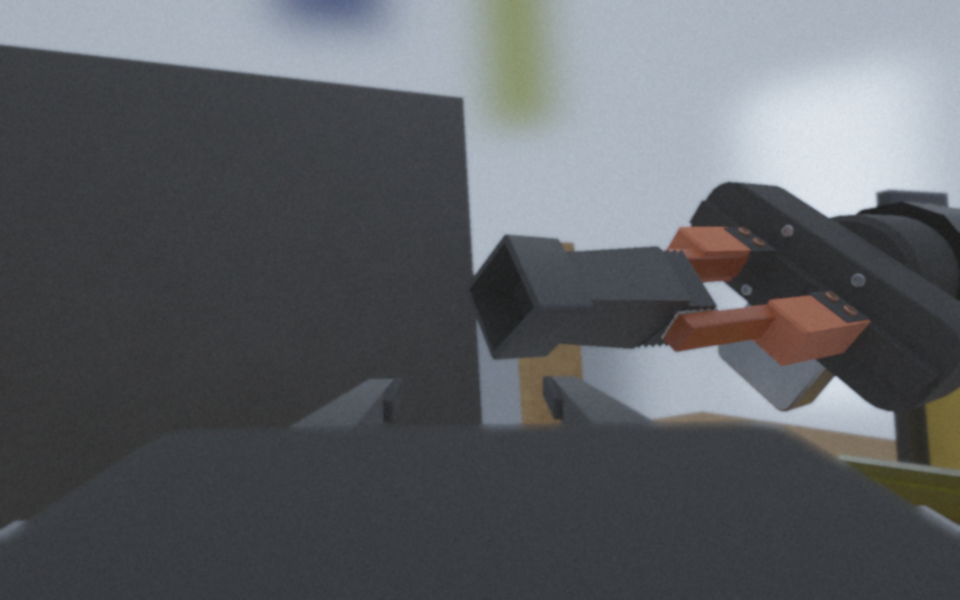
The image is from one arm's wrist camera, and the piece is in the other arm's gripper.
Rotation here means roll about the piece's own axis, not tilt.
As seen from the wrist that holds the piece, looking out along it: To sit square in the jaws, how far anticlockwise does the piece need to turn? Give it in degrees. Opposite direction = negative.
-16
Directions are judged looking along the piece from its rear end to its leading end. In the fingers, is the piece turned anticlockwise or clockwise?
Anticlockwise
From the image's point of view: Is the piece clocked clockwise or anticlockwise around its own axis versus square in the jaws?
Clockwise
